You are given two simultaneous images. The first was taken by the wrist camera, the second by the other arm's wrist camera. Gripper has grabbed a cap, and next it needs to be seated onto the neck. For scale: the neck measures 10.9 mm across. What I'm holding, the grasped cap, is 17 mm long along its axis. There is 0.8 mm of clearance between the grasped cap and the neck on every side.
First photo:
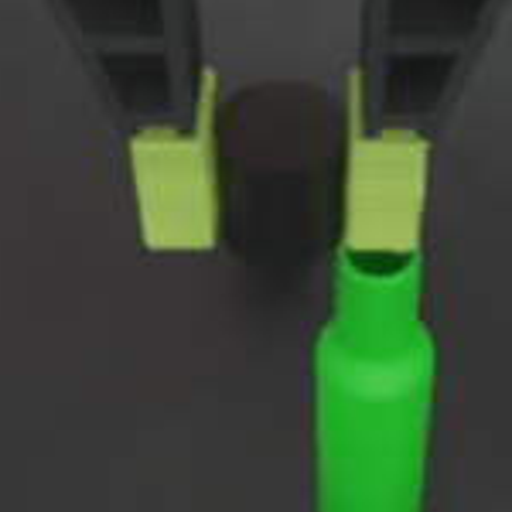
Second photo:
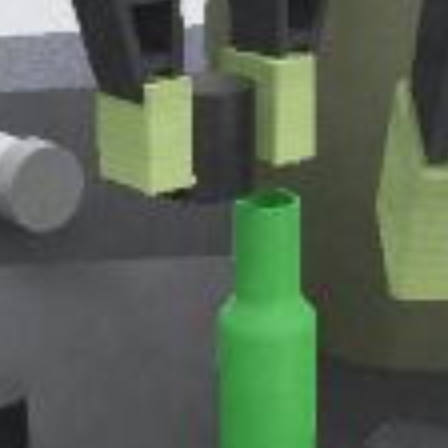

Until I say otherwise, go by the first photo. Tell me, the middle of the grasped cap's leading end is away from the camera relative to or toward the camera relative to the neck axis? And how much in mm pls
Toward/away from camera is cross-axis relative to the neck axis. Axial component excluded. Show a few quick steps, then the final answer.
The first photo: bottom at [282, 226], neck at [378, 251]
The second photo: bottom at [206, 188], neck at [267, 198]
Let g be the gap along the axis, d the offset away from the first photo's camera, and s the offset to the right in the first photo
s ≈ -12.3 mm
In the first photo it looks 2.8 mm out along the axis: 0.67 g + 0.74 d + 0.05 s = 2.8
In the second photo it looks 1.8 mm out along the axis: 0.95 g + 0.24 d + 0.21 s = 1.8
Solving: g = 4.5 mm, d = 0.6 mm
Final answer: Away, 0.6 mm
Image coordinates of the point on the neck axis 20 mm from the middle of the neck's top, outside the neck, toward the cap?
[382, 136]
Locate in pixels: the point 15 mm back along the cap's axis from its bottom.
[281, 138]
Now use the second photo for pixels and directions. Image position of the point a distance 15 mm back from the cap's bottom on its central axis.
[205, 96]
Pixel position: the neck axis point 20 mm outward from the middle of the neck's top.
[265, 81]
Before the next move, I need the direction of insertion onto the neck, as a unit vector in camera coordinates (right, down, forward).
[0.05, 0.93, 0.37]
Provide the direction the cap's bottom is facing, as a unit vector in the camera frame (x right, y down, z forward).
[0.04, 0.93, 0.36]
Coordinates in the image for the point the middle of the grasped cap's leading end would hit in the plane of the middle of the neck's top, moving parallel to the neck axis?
[207, 214]
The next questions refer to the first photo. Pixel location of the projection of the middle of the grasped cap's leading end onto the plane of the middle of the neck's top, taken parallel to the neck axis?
[284, 249]
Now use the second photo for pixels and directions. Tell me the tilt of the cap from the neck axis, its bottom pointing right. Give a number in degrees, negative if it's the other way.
-1
